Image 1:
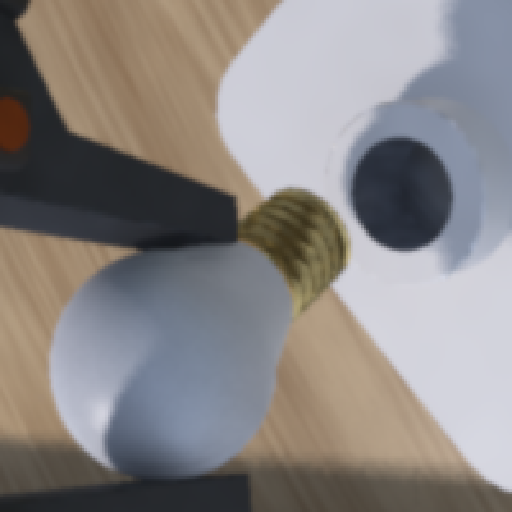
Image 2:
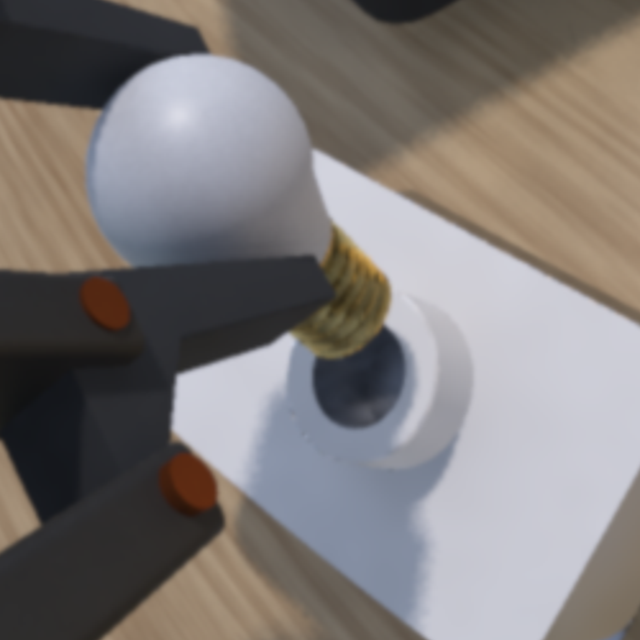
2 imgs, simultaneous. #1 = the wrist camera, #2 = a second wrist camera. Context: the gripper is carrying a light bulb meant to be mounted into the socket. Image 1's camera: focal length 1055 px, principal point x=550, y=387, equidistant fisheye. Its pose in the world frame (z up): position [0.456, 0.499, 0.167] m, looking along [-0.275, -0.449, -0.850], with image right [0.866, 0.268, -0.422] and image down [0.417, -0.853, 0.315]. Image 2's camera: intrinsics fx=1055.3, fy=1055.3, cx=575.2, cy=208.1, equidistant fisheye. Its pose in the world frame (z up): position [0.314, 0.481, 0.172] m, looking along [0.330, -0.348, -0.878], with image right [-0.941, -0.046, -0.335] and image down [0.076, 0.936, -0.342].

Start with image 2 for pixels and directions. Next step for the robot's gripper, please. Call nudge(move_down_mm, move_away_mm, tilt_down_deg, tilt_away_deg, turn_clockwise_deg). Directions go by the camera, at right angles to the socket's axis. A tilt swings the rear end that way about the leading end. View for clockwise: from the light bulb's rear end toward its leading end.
nudge(7.3, 4.1, 19, -9, 0)
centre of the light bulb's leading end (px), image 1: x=308, y=233
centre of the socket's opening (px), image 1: x=400, y=194
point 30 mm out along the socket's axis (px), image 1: x=267, y=225
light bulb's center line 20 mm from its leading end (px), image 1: x=215, y=317
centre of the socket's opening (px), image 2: x=357, y=373
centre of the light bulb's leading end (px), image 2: x=349, y=313
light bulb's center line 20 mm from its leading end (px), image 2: x=252, y=223
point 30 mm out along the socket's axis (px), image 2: x=213, y=336
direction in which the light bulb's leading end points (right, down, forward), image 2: [0.41, 0.58, 0.71]
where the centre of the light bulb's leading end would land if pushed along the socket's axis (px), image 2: x=395, y=328
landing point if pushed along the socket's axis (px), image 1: x=354, y=221
